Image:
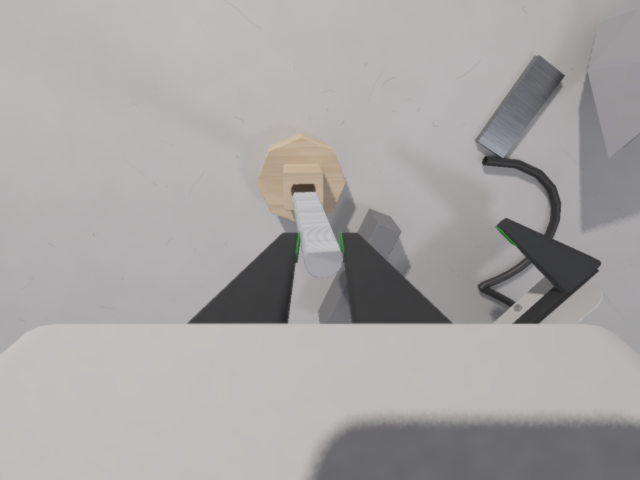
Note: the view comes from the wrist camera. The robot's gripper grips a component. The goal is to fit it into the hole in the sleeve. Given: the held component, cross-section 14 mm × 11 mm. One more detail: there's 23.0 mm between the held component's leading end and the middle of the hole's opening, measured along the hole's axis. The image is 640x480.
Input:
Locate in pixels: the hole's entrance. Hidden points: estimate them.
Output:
(303, 191)
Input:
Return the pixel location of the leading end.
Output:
(305, 199)
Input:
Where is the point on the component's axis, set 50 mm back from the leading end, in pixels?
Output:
(317, 240)
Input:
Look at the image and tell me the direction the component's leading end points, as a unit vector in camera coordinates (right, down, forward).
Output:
[-0.14, -0.44, 0.89]
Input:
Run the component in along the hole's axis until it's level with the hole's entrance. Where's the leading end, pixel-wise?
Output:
(303, 186)
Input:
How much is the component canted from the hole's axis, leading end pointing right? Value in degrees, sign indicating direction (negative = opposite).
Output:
-3
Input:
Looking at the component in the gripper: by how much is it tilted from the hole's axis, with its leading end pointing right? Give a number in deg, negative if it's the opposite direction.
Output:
-3
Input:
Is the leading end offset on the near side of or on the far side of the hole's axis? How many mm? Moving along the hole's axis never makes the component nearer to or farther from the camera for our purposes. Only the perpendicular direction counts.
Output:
Near side, 3.0 mm
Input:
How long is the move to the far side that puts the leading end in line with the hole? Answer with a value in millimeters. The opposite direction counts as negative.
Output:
3.0
